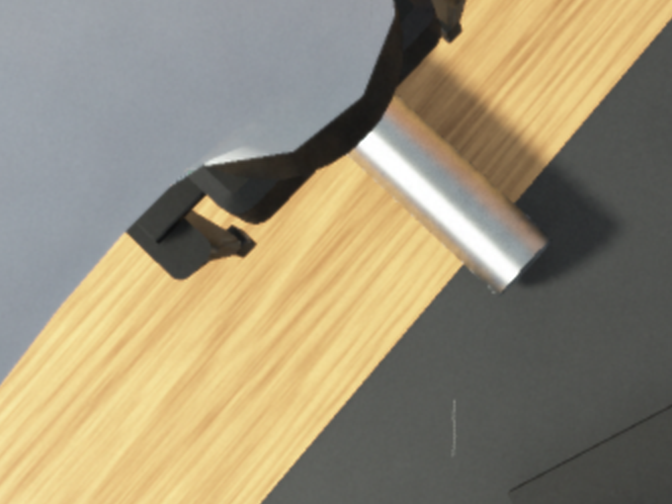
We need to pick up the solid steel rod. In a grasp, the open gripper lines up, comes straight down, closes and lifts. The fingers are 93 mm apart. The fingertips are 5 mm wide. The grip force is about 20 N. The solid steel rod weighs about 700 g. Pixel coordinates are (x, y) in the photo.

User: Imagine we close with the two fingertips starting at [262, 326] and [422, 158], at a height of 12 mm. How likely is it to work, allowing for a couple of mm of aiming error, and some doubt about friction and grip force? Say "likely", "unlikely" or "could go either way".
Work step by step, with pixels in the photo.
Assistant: Way in: a finger hits the solid steel rod at [424, 156].
Answer: unlikely
